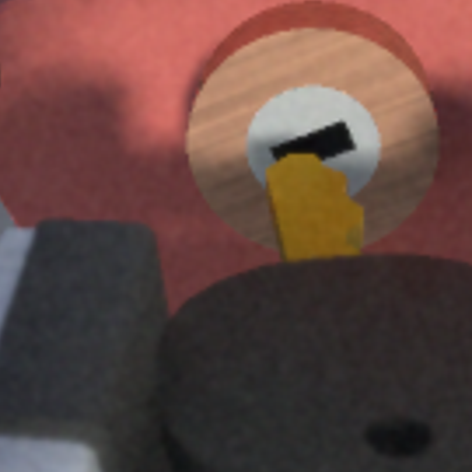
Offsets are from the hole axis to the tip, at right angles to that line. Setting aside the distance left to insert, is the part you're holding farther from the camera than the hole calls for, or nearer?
Nearer
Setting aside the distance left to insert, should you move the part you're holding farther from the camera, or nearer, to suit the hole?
Farther
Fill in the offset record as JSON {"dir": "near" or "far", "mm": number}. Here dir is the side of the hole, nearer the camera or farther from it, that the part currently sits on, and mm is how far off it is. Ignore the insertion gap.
{"dir": "near", "mm": 1}
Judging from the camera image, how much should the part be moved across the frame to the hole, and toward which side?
1 mm toward the right
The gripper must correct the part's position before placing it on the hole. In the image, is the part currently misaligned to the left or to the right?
To the left
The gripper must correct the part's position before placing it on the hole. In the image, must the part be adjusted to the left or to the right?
To the right
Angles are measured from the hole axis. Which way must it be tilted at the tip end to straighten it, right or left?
right
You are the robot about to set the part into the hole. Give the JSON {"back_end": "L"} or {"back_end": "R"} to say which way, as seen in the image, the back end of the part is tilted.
{"back_end": "R"}
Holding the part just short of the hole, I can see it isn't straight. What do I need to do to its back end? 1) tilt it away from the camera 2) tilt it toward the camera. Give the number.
1
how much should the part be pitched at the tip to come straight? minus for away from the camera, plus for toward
+4°
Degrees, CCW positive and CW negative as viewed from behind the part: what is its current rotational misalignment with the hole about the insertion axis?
-23°
